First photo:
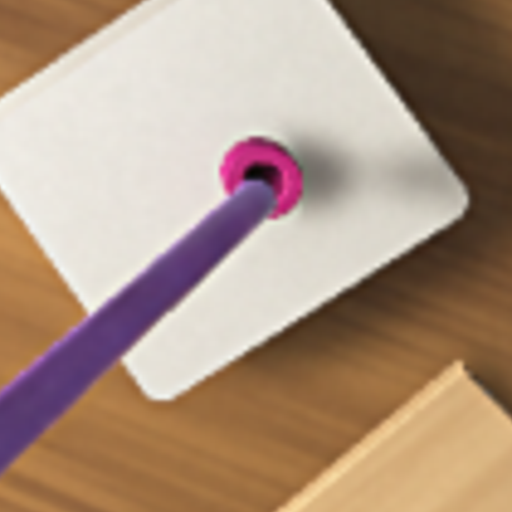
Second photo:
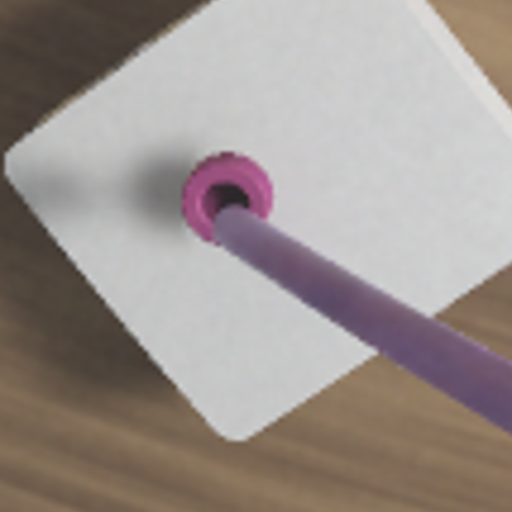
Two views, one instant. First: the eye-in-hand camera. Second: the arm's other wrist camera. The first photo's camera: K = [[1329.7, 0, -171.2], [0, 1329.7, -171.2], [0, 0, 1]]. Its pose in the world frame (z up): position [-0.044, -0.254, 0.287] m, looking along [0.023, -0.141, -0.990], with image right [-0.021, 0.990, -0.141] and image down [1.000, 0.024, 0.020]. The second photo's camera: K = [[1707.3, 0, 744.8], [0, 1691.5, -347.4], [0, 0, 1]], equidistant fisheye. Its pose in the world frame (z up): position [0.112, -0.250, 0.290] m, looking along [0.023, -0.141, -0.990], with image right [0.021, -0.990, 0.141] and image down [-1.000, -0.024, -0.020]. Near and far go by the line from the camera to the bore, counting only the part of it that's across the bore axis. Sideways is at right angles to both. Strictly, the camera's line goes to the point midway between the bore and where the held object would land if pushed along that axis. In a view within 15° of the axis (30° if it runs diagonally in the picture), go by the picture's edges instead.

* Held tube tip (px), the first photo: [257, 199]
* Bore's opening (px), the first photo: [264, 183]
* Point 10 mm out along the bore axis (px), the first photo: [274, 199]
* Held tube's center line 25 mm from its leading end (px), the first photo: [206, 244]
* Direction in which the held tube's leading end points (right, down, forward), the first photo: [0.59, -0.08, 0.80]
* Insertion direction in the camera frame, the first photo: [0.14, -0.02, 0.99]
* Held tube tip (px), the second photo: [234, 228]
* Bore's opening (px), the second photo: [224, 206]
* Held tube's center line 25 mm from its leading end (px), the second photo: [293, 266]
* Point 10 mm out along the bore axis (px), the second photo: [214, 225]
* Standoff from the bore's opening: 11.0 mm
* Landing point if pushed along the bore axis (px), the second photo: [244, 207]
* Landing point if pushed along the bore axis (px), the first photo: [246, 182]

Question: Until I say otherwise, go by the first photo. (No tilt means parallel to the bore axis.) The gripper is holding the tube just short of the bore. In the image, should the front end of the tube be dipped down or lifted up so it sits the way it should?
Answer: down

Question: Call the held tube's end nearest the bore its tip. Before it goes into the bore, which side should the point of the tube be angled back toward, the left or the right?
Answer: It should be angled back toward the left.

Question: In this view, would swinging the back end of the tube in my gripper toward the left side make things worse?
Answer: Yes

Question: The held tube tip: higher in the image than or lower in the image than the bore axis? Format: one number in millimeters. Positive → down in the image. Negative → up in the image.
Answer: -0.2

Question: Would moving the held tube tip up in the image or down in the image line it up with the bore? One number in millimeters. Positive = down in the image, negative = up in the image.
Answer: 0.2

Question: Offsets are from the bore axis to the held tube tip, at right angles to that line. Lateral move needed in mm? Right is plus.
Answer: 3.2 mm
